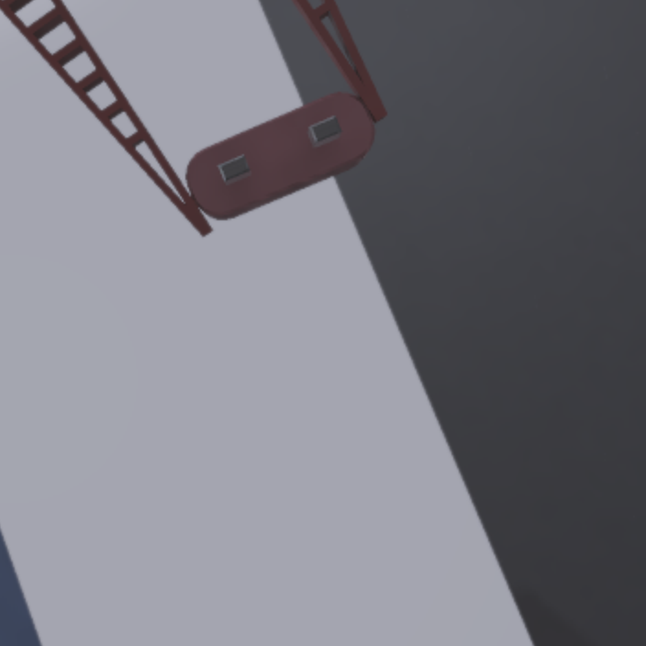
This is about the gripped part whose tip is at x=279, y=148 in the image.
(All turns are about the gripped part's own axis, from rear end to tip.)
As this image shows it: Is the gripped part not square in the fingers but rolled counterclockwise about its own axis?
No
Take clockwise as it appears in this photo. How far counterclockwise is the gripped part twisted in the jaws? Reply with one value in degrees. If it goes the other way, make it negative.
-11
